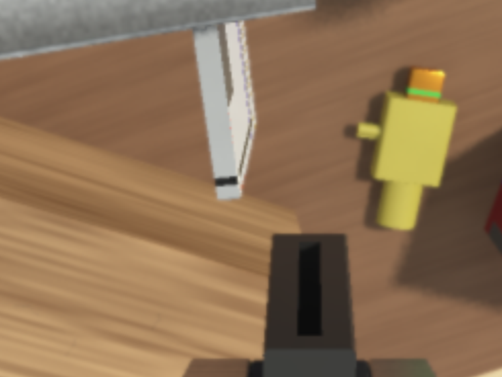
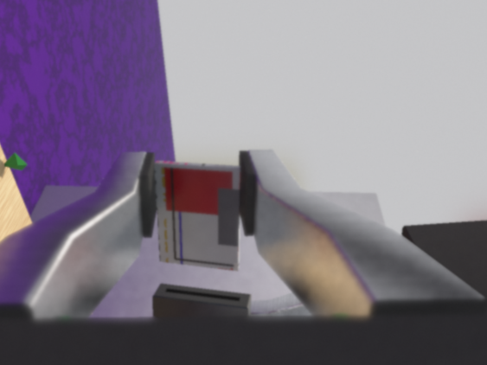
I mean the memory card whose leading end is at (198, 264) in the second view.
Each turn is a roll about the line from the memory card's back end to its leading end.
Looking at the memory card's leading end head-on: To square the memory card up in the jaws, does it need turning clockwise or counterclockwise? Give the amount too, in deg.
13.9 deg clockwise
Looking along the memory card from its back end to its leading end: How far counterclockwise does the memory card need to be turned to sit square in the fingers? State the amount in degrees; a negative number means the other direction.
+13.9
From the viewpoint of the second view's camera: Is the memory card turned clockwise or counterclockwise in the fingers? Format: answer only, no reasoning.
clockwise
